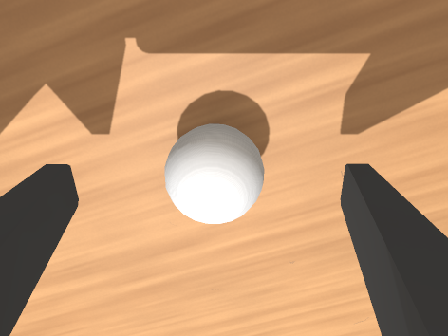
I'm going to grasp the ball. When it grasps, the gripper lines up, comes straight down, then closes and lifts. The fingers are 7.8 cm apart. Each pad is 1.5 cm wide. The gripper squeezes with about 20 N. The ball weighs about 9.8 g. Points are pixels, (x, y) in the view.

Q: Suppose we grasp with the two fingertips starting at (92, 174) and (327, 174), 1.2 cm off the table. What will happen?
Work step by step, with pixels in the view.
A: Way in: clear.
The fingers overlap it by 2.0 cm from their tips.
Width at the pads: 3.0 cm
Once gripped, the pads press on it head-on.
Weight: about 9.8 g
Center of mass: (214, 173), 0.3 cm horizontally from the middle of where it's gripped
The pads can hold that.
Answer: It's held firmly, and lifts cleanly.
